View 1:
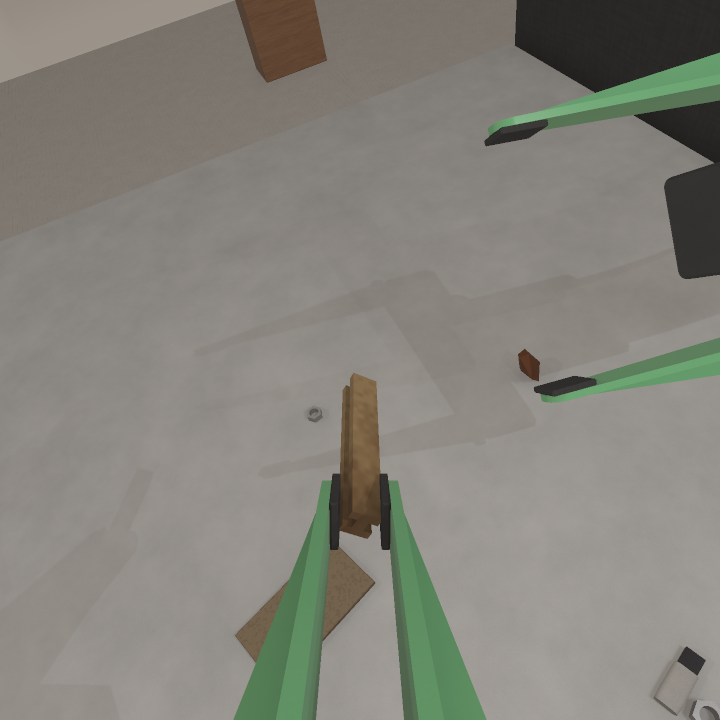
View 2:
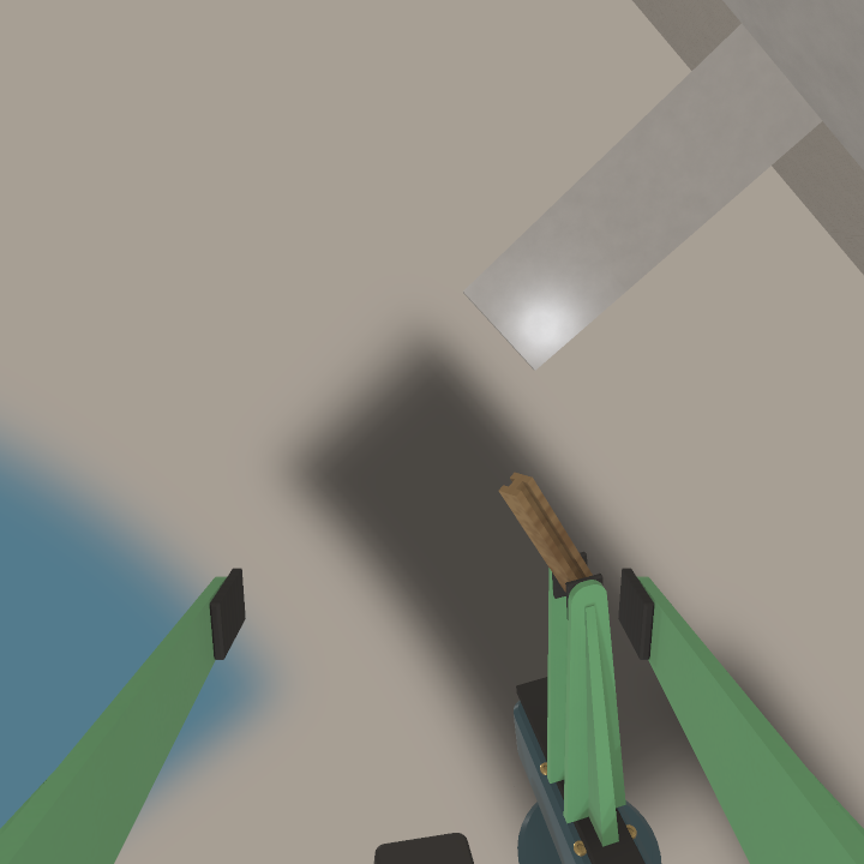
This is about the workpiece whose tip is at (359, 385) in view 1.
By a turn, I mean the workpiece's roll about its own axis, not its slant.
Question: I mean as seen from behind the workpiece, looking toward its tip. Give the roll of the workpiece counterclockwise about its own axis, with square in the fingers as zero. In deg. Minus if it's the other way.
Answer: -26

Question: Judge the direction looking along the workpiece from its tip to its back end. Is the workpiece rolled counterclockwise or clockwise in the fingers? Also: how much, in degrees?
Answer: 26° counterclockwise

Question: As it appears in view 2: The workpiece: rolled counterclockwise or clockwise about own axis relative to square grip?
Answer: Counterclockwise

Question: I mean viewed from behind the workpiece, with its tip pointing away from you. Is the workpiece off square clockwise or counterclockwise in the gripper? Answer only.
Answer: Clockwise
